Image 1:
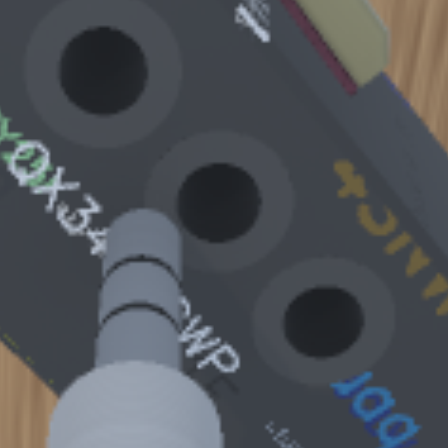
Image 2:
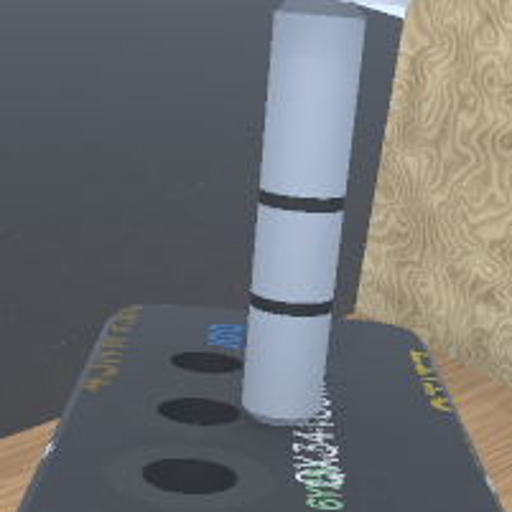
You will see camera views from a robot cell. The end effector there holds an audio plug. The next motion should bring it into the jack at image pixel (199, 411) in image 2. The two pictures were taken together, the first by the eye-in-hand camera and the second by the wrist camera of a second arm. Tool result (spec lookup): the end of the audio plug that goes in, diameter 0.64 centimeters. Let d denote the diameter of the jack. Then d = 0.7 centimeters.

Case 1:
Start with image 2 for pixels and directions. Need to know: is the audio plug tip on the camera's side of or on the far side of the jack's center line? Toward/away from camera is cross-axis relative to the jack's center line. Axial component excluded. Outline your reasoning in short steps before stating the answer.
Image 2: tip at x=279, y=417, jack at x=199, y=411
Image 1: tip at x=143, y=239, jack at x=218, y=203
Let g be the gap along the axis, d the offset away from image 2's camera, and s the offset to the right in image 2
s ≈ 6.6 mm
In image 2 it looks 0.0 mm out along the axis: 0.95 g + 0.32 d - 0.01 s = 0.0
In image 1 it looks -6.4 mm across the axis (right is positive): 0.6 d - 0.8 s = -6.4
Solving: g = 0.7 mm, d = -1.9 mm
Final answer: Camera's side
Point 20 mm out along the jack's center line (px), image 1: x=222, y=324
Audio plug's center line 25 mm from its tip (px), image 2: x=313, y=79
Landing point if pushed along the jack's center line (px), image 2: x=278, y=425
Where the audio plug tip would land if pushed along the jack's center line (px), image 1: x=143, y=236
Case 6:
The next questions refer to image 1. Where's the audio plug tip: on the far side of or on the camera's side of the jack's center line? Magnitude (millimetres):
Far side, 2.8 mm
